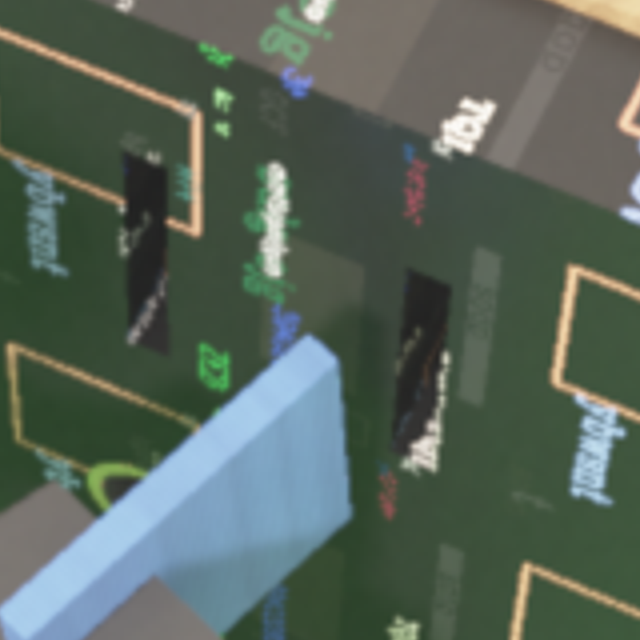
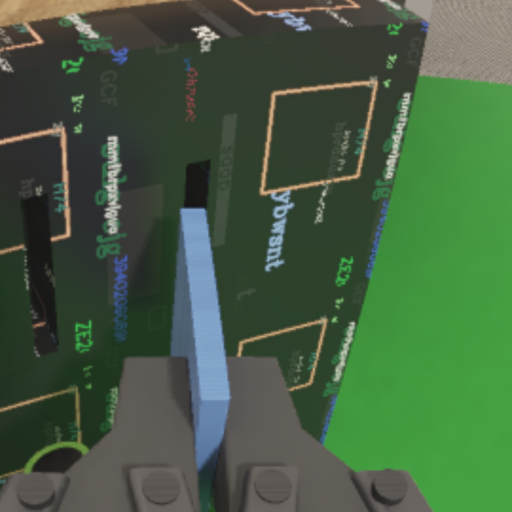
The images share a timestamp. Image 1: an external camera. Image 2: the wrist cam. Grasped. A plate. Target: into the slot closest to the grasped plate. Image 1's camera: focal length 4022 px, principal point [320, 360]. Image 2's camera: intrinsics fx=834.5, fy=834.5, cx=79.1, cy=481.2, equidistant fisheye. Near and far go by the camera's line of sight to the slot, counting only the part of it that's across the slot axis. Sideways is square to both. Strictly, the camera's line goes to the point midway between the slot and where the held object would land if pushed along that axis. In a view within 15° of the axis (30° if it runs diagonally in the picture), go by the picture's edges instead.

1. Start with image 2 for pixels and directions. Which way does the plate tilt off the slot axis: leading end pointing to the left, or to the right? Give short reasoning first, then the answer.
Leading end at [186, 283]
30 mm back along its center line: [200, 435]
If it were straight, that would be at [275, 412]
The difference has a component of 73.4 px to the left
At about 7.04 px/mm, that's 73.4 / 7.04 = 10.4 mm
Its rear end leans asin(10.4 / 30) = 20° that way, so its leading end points to the right
So: right
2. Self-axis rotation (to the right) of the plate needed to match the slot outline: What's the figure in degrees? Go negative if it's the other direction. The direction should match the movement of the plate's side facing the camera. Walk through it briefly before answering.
Across its leading end, its midline runs from [175, 283] to [197, 283]
Matched to the slot, that would run from [175, 283] to [197, 284]
So it's rolled about 1° to the left
So: 1
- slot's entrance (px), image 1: [419, 372]
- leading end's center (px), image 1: [331, 428]
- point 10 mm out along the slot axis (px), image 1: [372, 461]
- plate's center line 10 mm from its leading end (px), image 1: [249, 501]
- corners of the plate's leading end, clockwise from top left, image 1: [309, 333], [339, 360], [351, 515], [324, 490]
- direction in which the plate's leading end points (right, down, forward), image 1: [0.72, -0.64, 0.28]
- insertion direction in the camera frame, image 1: [0.42, -0.78, 0.46]
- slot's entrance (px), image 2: [193, 244]
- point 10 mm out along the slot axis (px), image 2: [219, 279]
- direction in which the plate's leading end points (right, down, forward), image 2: [0.01, -0.85, 0.52]
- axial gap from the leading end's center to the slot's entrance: 8.0 mm
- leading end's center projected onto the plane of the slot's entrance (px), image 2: [166, 255]
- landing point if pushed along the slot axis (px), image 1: [369, 357]
